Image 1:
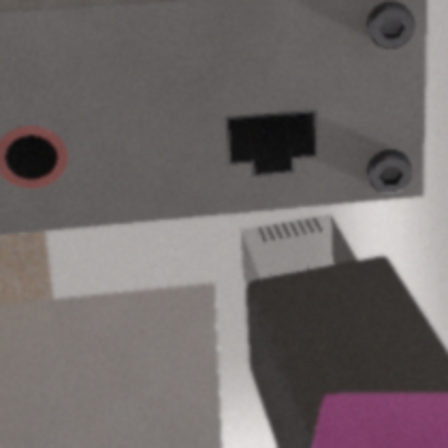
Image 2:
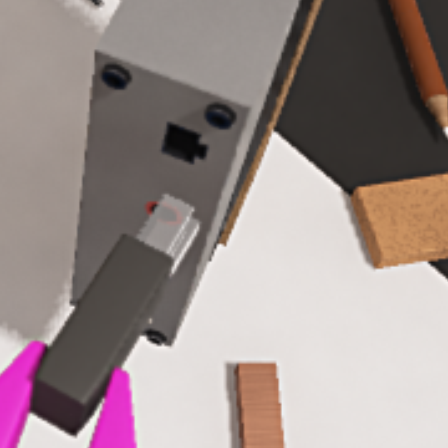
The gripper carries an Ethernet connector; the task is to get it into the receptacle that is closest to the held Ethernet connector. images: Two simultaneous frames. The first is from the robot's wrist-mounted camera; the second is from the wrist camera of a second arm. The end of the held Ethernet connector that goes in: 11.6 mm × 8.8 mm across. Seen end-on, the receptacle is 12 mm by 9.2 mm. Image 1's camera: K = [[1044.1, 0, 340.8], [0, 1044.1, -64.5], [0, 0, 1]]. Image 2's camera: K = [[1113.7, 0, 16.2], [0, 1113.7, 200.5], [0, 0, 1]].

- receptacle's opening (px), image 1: (272, 137)
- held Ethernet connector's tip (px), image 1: (286, 244)
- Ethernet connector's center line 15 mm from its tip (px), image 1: (319, 311)
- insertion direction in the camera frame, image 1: [-0.14, -0.33, 0.93]
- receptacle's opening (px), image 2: (180, 143)
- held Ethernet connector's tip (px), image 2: (174, 215)
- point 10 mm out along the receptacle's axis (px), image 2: (163, 179)
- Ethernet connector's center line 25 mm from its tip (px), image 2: (120, 302)
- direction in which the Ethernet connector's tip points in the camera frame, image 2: [0.50, -0.68, 0.54]
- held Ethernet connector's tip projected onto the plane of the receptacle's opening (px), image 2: (203, 151)
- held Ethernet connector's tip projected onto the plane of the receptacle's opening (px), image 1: (275, 170)
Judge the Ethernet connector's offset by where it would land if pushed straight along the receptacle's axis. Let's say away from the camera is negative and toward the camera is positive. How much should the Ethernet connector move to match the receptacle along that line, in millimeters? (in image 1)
+5 mm
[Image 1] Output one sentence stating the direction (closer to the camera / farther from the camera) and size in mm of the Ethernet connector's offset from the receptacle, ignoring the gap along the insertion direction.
The Ethernet connector is 5 mm farther from the camera.
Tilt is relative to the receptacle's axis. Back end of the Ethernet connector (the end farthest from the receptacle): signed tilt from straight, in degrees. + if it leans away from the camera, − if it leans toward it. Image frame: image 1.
-4°
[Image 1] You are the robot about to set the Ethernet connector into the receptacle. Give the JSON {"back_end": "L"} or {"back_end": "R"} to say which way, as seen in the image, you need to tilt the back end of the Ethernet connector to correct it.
{"back_end": "L"}
